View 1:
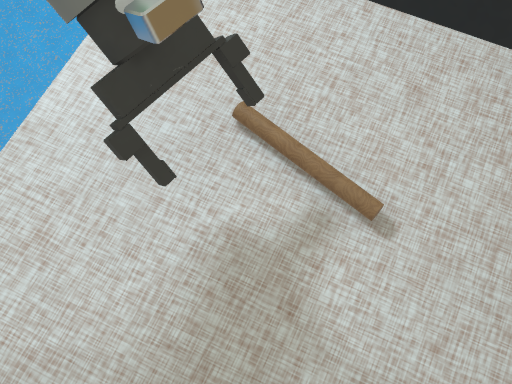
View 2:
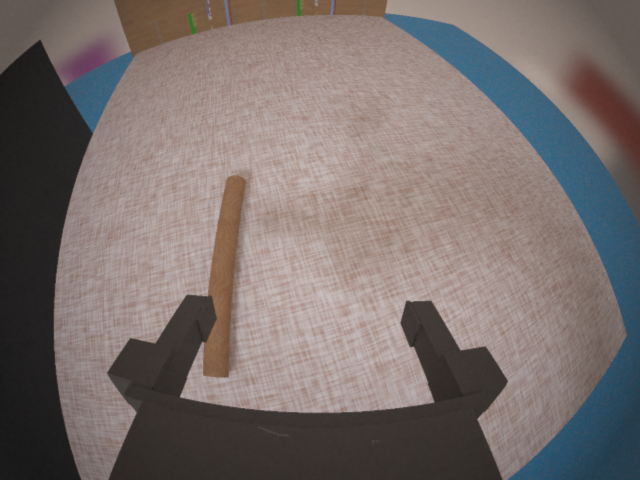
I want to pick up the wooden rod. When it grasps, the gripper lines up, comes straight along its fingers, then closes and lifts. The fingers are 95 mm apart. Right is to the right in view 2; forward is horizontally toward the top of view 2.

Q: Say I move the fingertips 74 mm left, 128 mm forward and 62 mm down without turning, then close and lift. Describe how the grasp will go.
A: It slips out of the fingers as they lift.

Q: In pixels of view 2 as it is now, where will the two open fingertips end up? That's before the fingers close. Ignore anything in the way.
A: (188, 185) and (282, 184)

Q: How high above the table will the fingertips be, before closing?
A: 22 mm

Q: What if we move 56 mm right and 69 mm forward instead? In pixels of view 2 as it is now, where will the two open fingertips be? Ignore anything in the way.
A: (325, 194) and (464, 204)

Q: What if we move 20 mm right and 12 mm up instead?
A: (246, 304) and (447, 304)
